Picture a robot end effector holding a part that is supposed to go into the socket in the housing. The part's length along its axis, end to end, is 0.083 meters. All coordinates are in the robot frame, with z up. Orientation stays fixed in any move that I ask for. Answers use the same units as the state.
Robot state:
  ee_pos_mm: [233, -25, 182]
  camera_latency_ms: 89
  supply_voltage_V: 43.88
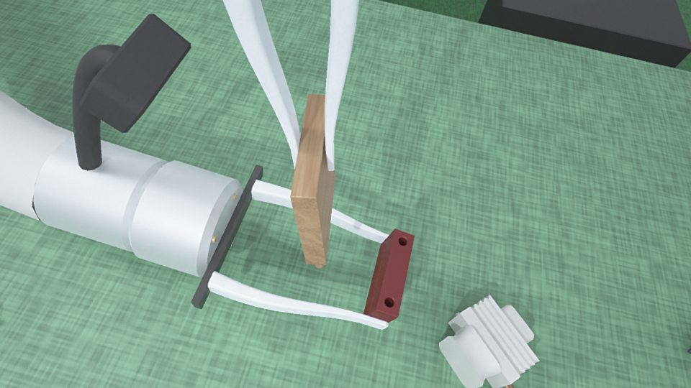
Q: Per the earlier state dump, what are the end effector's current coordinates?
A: [233, -25, 182]
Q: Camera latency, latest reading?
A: 89 ms
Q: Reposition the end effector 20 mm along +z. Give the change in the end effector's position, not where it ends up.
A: [0, 0, 20]
